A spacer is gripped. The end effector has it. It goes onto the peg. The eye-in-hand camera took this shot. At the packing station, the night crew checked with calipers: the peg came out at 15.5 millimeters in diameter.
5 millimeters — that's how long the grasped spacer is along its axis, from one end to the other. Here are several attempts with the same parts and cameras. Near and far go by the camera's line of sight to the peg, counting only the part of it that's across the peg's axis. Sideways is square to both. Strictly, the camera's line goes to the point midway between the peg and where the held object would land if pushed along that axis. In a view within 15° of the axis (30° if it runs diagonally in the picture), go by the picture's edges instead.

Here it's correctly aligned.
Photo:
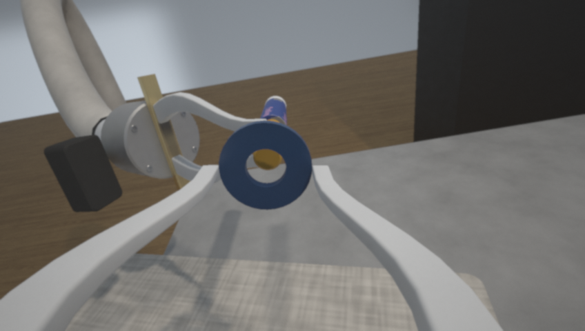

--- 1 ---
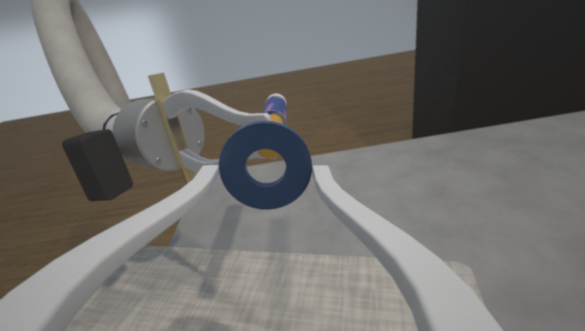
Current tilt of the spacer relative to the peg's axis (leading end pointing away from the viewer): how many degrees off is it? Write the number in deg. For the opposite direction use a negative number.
0

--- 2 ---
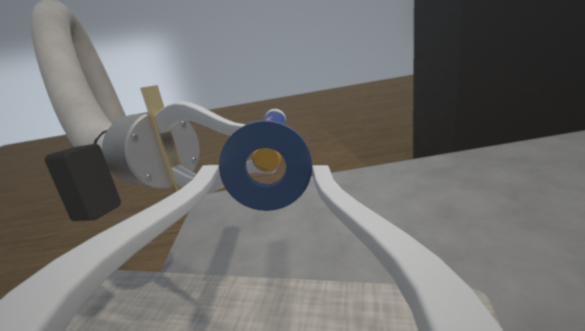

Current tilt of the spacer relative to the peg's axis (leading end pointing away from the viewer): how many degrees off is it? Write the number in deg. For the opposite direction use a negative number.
0

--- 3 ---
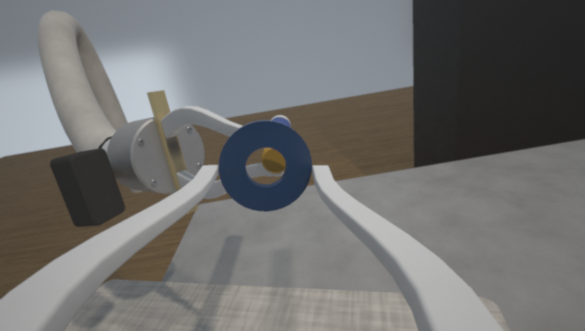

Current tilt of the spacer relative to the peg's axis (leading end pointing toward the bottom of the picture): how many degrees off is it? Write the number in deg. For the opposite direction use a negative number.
1

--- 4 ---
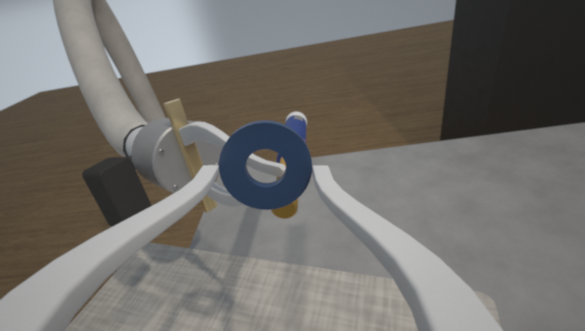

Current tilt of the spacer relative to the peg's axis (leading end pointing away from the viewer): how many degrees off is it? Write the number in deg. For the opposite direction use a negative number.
6

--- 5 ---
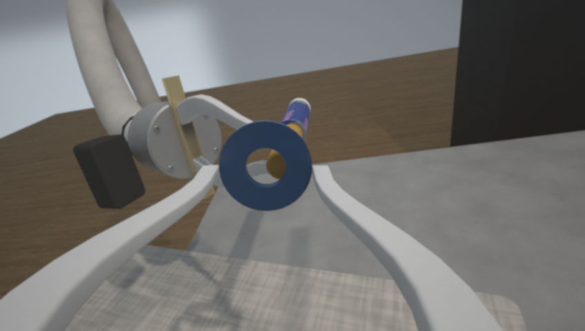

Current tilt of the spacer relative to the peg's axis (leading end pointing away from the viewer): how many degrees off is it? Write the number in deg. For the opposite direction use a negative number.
7

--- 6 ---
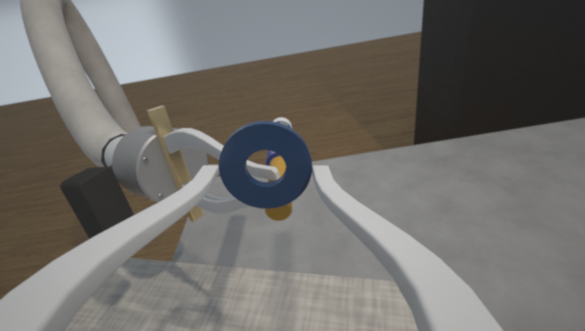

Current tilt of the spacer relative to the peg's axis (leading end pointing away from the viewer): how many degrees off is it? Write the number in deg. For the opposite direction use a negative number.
0

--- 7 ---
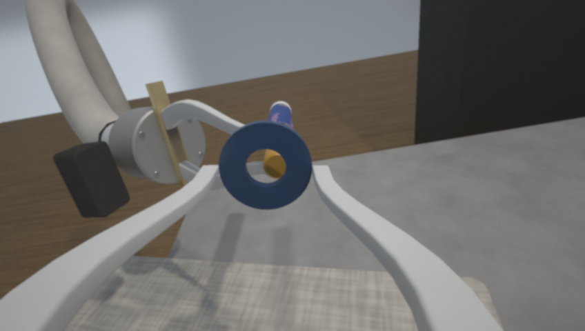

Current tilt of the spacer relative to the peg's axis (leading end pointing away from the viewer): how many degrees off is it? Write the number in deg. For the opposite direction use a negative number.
0
